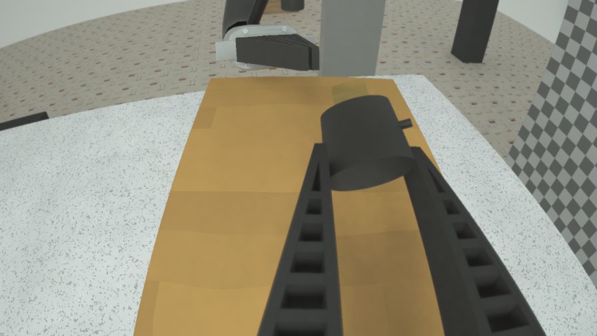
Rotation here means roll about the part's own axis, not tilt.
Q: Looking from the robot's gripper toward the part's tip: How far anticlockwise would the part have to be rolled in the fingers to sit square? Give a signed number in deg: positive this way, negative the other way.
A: -21
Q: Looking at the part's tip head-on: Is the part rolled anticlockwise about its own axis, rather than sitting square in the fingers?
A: No
